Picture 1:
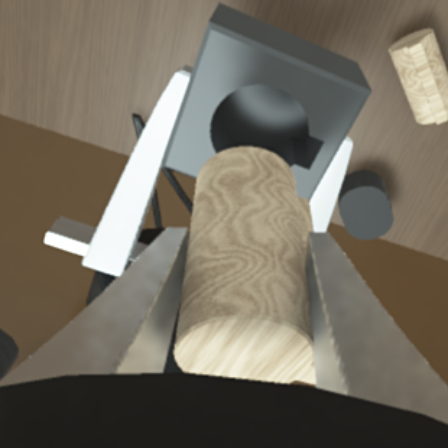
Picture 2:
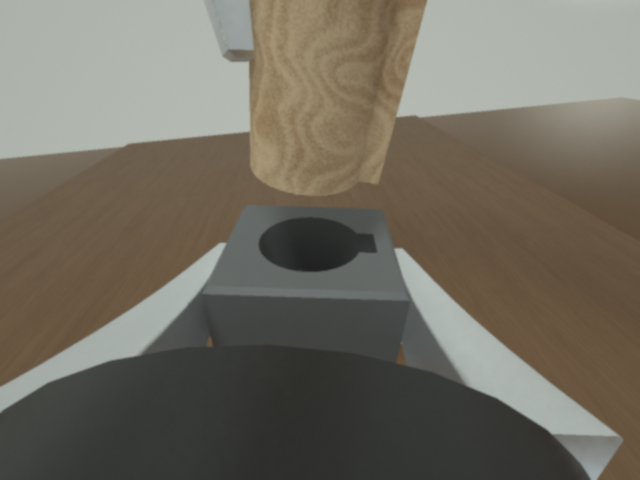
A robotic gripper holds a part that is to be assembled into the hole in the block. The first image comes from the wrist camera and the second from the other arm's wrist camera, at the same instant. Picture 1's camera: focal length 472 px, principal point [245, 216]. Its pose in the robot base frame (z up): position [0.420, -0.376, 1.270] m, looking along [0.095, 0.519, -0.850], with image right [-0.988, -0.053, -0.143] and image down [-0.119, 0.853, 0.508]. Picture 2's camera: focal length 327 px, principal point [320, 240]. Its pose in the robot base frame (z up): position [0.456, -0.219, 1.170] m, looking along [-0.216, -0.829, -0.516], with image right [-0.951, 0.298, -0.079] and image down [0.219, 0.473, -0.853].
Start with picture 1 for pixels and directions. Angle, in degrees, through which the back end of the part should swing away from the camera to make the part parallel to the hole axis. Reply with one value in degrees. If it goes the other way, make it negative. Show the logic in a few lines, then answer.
Tip at [245, 186]
50 mm back along its center line: [245, 320]
If it were straight, that would be at [234, 297]
The difference has a component of 24.1 px farther from the camera
At about 3.14 px/mm, that's 24.1 / 3.14 = 7.7 mm
Its back end leans asin(7.7 / 50) = 9° that way, so its tip points closer to the camera
Answer: -9

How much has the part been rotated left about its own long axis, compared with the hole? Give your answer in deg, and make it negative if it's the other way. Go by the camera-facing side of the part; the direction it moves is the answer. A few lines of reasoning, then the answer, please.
Across its tip, its midline runs from [193, 168] to [294, 204]
Matched to the hole, that would run from [192, 170] to [296, 202]
So it's rolled about 3° right
Answer: -3

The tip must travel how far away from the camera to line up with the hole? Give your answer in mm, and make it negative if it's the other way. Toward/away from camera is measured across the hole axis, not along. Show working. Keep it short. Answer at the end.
Picture 1: tip at [245, 186], hole at [259, 133]
Picture 2: tip at [306, 168], hole at [310, 241]
Let g be the gap along the axis, d the offset away from picture 1's camera, and s the offset to the right in picture 1
s ≈ -2.9 mm
In picture 1 it looks 16.7 mm out along the axis: 0.4 g + 0.92 d + 0.02 s = 16.7
In picture 2 it looks 20.8 mm out along the axis: 0.85 g - 0.51 d + 0.14 s = 20.8
Solving: g = 28.5 mm, d = 5.8 mm
Answer: -5.8

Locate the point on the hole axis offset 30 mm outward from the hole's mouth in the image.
[256, 173]

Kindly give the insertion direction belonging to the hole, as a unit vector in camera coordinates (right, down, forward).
[0.05, -0.55, 0.83]

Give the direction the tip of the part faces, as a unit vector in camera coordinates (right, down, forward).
[0.00, -0.68, 0.74]

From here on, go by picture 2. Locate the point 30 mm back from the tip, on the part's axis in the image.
[318, 48]

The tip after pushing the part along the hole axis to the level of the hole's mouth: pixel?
[306, 251]

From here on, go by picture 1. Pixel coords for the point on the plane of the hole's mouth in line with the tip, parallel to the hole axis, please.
[250, 147]

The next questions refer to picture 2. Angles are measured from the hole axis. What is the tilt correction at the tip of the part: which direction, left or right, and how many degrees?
Right, 5°

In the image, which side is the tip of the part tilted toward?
Left
